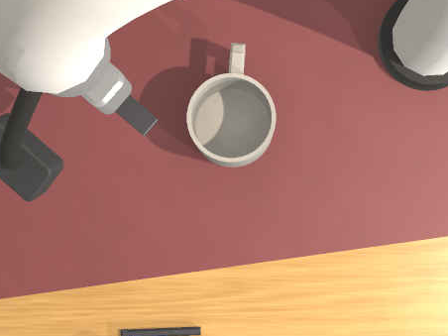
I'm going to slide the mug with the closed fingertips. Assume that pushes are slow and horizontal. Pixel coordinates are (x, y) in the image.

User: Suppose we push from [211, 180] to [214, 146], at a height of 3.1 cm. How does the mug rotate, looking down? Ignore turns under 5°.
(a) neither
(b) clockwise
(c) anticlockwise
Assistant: b
